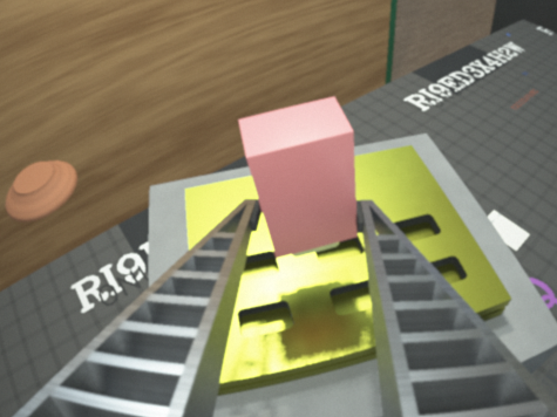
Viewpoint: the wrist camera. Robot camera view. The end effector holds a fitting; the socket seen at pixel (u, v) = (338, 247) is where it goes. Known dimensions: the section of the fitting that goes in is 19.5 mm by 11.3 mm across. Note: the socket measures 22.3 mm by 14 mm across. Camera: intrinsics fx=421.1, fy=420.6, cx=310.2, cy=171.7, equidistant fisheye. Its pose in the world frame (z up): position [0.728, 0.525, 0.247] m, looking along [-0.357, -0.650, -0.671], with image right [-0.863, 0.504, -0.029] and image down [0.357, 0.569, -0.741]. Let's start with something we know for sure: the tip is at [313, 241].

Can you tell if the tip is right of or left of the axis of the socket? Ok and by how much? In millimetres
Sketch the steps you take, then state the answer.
Tip at [313, 241], socket at [338, 247]
Gap along the axis ≈ 20.8 mm
Pushed straight in, it lands at [314, 270]
Its miss has a component of 24.2 px left
Scale that way ≈ 2.21 px/mm
Offset = 24.2 / 2.21 = 11.0 mm
So: Left, 11.0 mm
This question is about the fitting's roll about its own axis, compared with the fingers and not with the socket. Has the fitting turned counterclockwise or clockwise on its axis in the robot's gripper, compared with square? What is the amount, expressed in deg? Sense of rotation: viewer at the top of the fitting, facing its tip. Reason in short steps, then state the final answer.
Across its tip, its midline runs from [291, 247] to [335, 235]
Square in the fingers, that would run from [290, 242] to [336, 240]
So it's rolled about 16° counterclockwise
So: Counterclockwise, 16°
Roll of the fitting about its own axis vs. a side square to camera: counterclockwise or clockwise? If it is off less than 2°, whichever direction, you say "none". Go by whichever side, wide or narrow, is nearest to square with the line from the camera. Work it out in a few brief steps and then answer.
Across its tip, its midline runs from [291, 247] to [335, 235]
Square to the camera, that would run from [290, 245] to [335, 237]
So it's rolled about 7° counterclockwise
So: Counterclockwise
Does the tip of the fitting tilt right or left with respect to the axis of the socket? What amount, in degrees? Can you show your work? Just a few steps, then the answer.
Tip at [313, 241]
50 mm back along its center line: [297, 149]
If it were straight, that would be at [309, 144]
The difference has a component of 11.6 px left
At about 3.11 px/mm, that's 11.6 / 3.11 = 3.7 mm
Its top leans asin(3.7 / 50) = 4° that way, so its tip points right
So: Right, 4°
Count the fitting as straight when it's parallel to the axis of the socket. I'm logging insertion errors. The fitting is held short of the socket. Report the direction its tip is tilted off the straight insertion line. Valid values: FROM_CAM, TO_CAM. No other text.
FROM_CAM
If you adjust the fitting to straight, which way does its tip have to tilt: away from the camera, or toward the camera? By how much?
Toward the camera, 3 degrees
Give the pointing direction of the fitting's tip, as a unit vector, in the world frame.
[-0.09, 0.00, -1.00]
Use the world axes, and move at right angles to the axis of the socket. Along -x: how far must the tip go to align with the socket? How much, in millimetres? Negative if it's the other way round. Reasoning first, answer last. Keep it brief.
Move right ≈ 11.0 mm, along [-0.85, 0.53, 0.00]
Move farther from the camera ≈ 13.0 mm, along [-0.53, -0.85, 0.00]
x: 11.0 × -0.85 + 13.0 × -0.53 = -16.2 mm
So: 16.2
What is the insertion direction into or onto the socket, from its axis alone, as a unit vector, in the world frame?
[0.00, 0.00, -1.00]
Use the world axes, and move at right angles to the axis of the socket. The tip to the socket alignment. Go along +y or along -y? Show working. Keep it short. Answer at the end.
Move right ≈ 11.0 mm, along [-0.85, 0.53, 0.00]
Move farther from the camera ≈ 13.0 mm, along [-0.53, -0.85, 0.00]
y: 11.0 × 0.53 + 13.0 × -0.85 = -5.2 mm
So: -y
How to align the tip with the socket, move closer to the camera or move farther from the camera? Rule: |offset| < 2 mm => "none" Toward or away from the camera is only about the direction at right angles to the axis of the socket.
Farther
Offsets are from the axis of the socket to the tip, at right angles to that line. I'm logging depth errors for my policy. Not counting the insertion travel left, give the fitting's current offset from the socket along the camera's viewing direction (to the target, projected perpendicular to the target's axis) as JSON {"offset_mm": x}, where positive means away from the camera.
{"offset_mm": -13.0}
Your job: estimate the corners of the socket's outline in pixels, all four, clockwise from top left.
[311, 241], [356, 231], [366, 253], [319, 264]
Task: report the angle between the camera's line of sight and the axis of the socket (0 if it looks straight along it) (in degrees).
38°
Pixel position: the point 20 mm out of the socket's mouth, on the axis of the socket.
[339, 218]
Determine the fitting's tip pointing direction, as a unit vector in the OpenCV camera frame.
[0.10, 0.71, 0.70]
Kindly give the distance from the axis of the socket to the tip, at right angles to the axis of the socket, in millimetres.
17.0 mm
